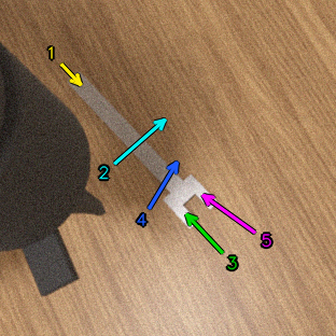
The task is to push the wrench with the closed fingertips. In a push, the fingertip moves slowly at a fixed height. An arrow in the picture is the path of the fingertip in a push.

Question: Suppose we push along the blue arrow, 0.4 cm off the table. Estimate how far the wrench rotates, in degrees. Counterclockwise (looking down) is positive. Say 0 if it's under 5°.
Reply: 15
